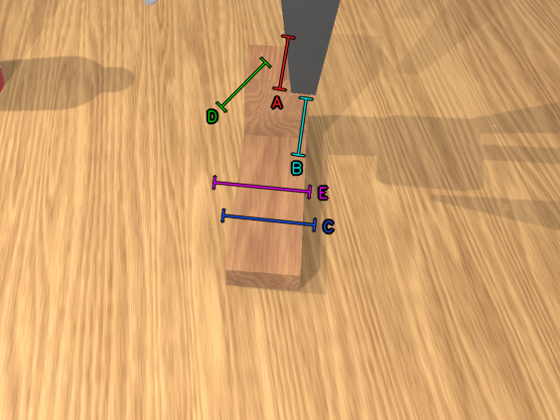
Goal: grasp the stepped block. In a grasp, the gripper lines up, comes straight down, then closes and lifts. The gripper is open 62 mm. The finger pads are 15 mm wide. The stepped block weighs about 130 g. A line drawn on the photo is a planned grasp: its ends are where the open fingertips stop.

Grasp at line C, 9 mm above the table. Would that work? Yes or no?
Yes
